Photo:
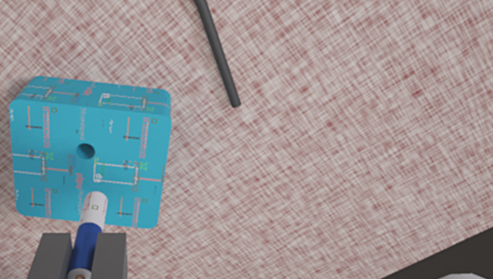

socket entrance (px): [85, 151]
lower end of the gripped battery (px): [96, 200]
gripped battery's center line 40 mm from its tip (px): [82, 269]
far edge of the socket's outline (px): [83, 159]
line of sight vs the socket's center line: 33°
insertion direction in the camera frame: [0.04, -0.44, 0.90]
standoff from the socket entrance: 0.0439 m
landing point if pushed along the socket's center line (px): [108, 151]
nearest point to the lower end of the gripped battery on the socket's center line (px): [67, 200]
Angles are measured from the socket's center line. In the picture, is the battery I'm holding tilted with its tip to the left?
Yes
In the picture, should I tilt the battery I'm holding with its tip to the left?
No
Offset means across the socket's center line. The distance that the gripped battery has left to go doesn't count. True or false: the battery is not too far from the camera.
True
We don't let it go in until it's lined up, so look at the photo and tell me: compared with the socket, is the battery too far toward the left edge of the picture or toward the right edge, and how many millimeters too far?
Toward the right edge, 12.5 mm
